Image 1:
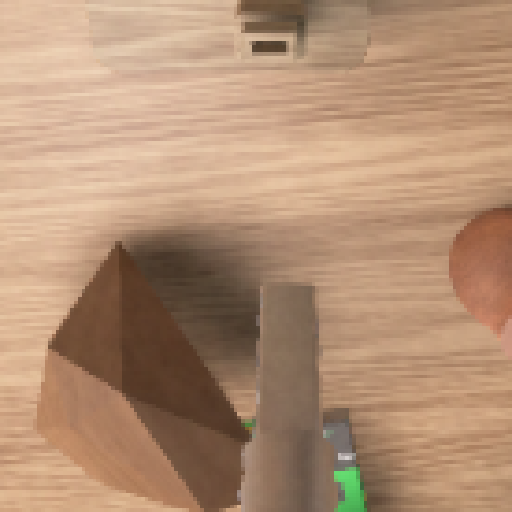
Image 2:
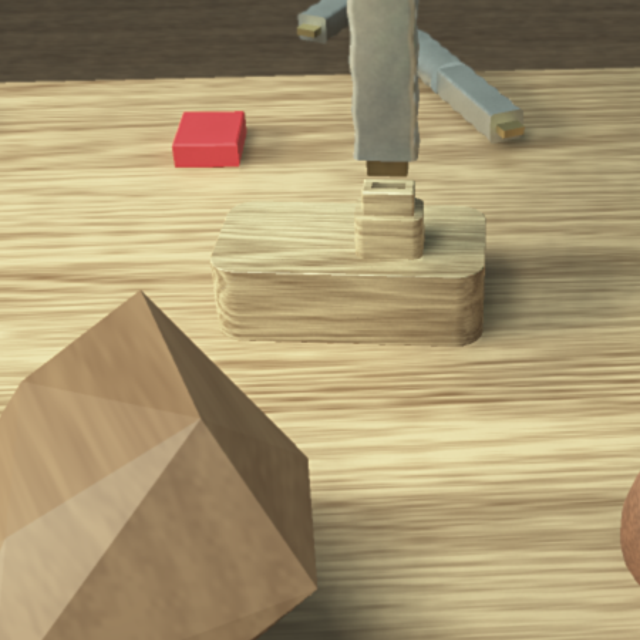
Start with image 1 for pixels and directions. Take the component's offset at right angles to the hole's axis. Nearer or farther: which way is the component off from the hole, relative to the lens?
Farther
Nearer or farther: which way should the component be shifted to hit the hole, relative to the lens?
Nearer
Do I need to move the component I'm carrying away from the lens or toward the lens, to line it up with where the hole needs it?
I need to move it toward the lens.
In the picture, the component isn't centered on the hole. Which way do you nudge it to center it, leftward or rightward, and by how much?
Leftward, 5 mm
